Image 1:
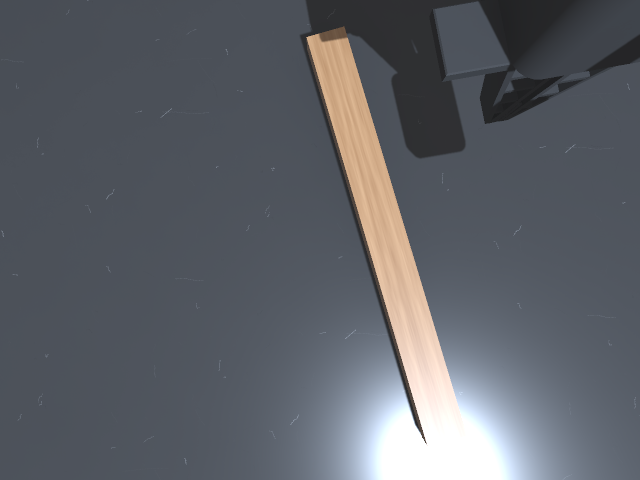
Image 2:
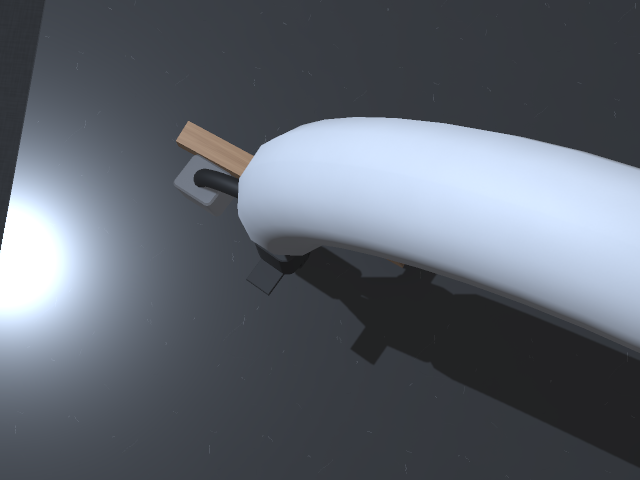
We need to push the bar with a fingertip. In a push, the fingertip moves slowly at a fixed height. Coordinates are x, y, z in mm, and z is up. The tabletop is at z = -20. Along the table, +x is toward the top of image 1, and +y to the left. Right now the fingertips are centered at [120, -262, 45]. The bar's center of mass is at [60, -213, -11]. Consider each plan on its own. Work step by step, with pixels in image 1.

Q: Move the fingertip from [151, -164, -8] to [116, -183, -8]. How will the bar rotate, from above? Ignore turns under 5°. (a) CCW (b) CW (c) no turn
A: Center of mass: [383, 233]
Path: [303, 86] to [334, 142]
Looking along the push, its line passes 1 mm left of the center of mass.
That leaves almost no lever to turn it.
Answer: c

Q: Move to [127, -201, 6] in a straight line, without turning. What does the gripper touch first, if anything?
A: Path of the gripper's tip: [493, 108] to [366, 116]
Height above the table: 65 mm to 26 mm
Nothing is in the way.
Answer: Nothing
